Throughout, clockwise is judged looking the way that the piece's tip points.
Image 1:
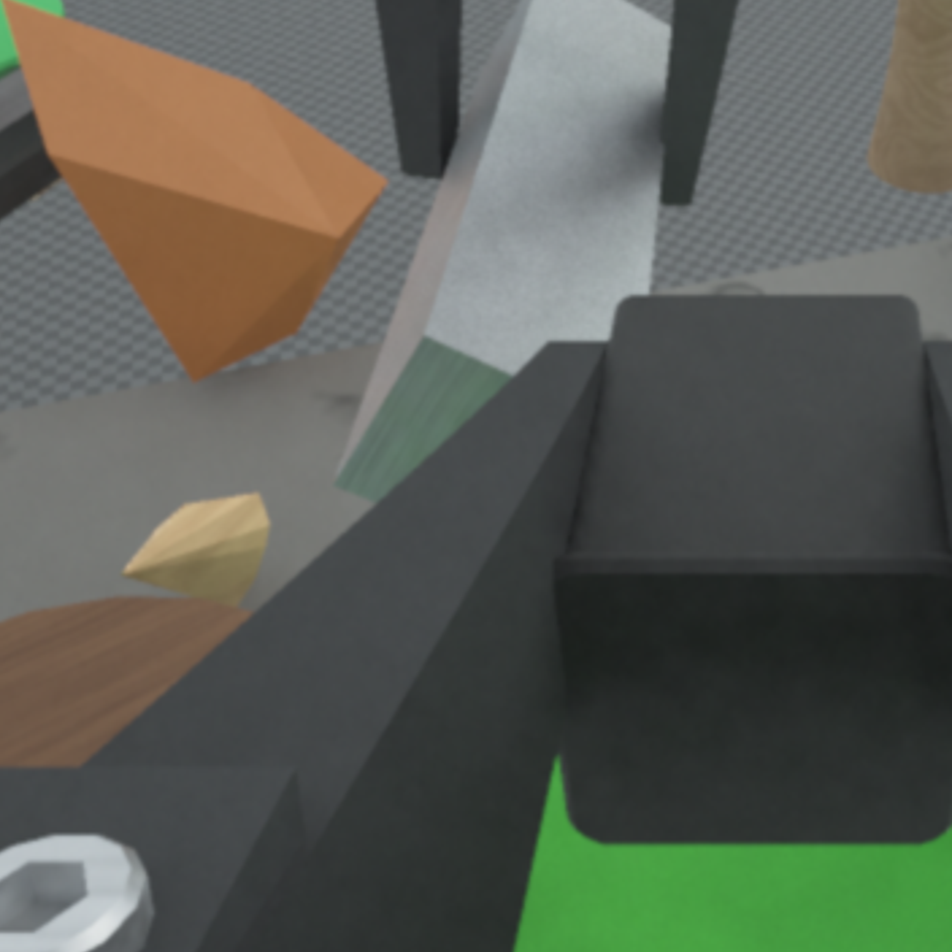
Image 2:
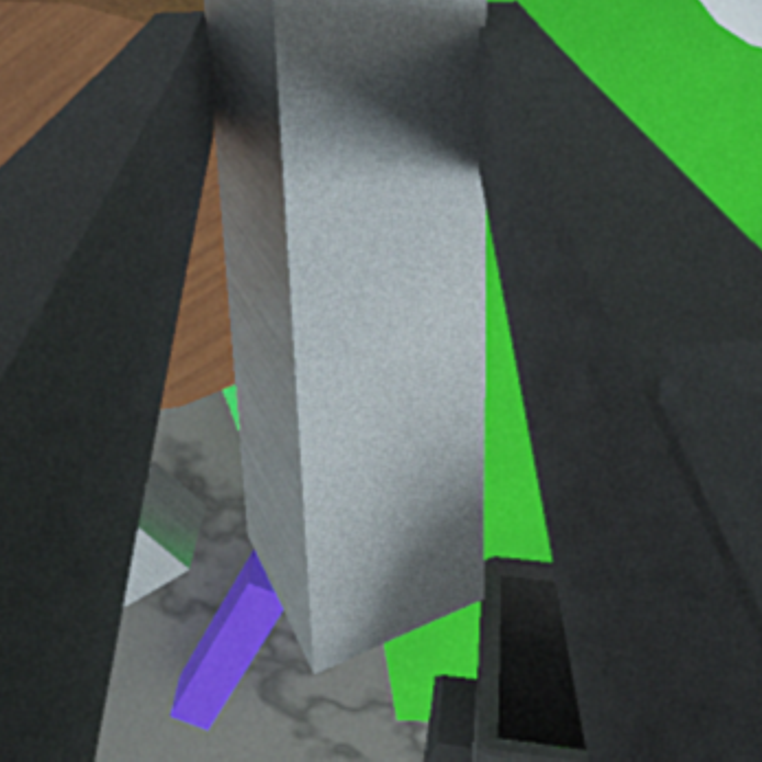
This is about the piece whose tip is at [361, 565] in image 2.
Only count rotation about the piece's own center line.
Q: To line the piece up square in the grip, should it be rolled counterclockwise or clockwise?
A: Clockwise
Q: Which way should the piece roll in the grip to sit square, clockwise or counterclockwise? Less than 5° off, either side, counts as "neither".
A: Clockwise
